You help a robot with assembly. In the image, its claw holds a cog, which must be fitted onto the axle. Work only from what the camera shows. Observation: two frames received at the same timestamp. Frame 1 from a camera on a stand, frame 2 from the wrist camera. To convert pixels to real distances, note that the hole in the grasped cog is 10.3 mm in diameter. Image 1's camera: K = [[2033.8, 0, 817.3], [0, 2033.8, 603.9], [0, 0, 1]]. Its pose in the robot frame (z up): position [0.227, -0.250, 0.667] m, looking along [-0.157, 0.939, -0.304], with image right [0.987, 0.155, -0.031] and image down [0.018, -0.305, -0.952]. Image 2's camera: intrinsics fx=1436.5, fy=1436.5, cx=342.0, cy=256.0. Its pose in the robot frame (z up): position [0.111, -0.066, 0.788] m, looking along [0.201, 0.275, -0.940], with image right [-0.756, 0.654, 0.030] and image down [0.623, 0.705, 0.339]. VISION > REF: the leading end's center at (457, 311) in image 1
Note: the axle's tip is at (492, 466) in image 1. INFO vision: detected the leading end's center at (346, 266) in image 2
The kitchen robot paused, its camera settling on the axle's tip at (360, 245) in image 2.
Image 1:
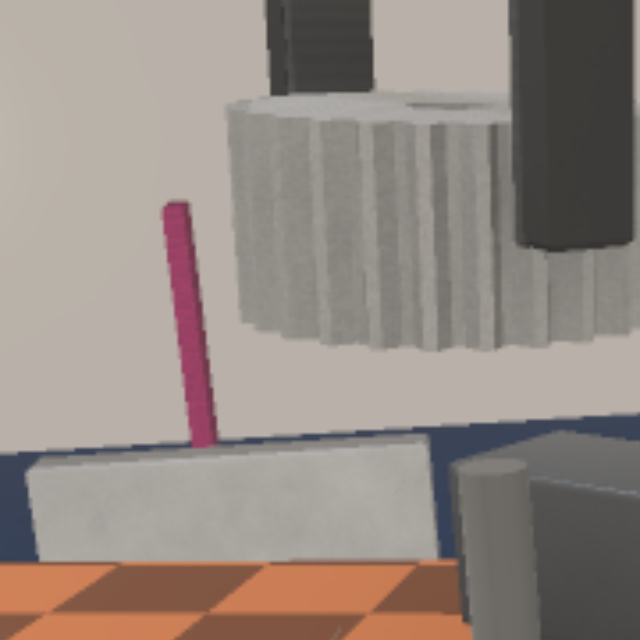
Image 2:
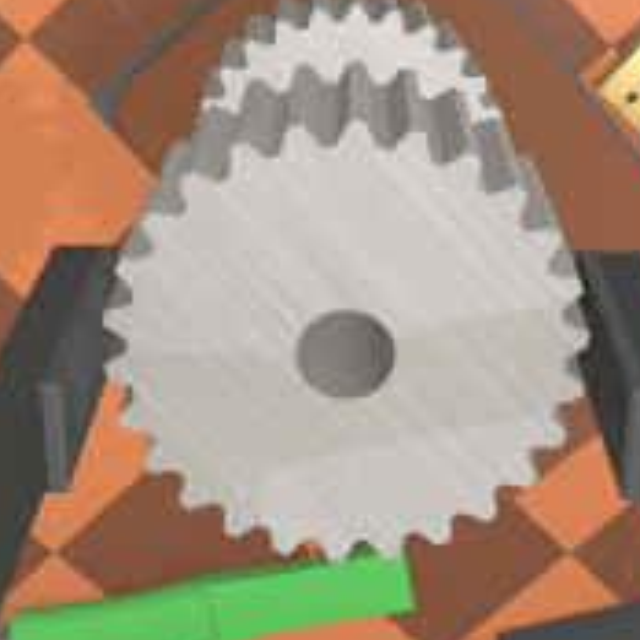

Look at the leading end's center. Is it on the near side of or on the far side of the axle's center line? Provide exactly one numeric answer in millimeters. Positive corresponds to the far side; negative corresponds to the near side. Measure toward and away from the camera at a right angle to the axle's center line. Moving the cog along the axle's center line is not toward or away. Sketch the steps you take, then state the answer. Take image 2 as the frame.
Image 2: leading end at (346, 266), axle at (360, 245)
Image 1: leading end at (457, 311), axle at (492, 466)
Let g be the gap along the axis, d the offset away from image 2's camera, and s the offset to the right in image 2
s ≈ -1.9 mm
In image 2 it looks 2.3 mm out along the axis: 0.33 g + 0.94 d + 0.01 s = 2.3
In image 1 it looks 18.7 mm out along the axis: 0.97 g + 0.14 d + 0.19 s = 18.7
Solving: g = 20.3 mm, d = -4.7 mm
Answer: -4.7

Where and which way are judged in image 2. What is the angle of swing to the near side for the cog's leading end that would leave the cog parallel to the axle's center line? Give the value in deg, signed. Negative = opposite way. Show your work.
If it were straight, the cog would be seen about 20° from end-on
It's seen about 22° from end-on
Its tail end leans 22 - 20 = 2° to the far side, so its leading end points to the near side
Answer: -2

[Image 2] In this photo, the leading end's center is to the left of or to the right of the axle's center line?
Left
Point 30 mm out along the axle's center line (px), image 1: (472, 223)
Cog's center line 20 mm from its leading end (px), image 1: (451, 140)
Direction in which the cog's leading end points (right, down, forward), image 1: [-0.02, 0.95, 0.31]
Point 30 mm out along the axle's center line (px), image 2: (370, 333)
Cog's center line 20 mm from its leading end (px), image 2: (346, 339)
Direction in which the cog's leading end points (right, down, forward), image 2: [0.01, -0.37, 0.93]
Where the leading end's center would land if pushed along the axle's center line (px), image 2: (341, 213)
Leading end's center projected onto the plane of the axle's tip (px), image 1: (471, 476)
